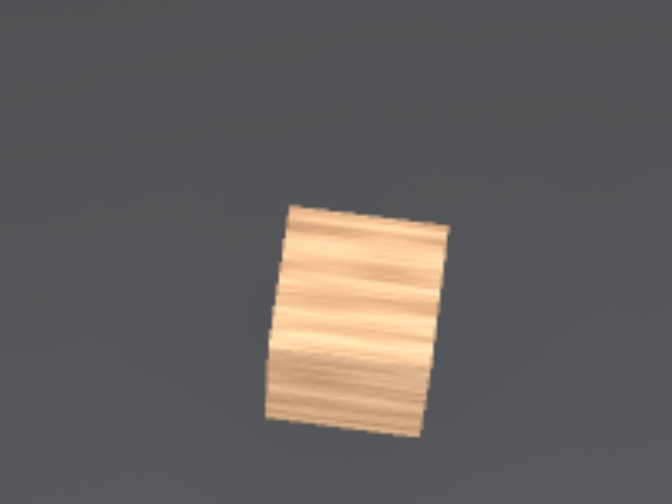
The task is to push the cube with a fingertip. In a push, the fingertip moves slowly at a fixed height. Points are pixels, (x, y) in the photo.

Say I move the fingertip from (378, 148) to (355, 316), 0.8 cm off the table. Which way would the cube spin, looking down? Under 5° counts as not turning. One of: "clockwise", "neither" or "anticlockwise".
neither
